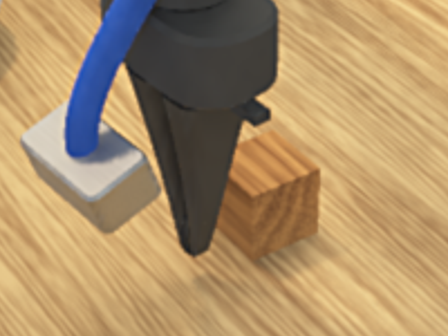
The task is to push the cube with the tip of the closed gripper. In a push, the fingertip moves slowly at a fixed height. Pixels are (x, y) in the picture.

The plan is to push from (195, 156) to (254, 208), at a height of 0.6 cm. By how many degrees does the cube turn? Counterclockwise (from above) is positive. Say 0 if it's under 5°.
0
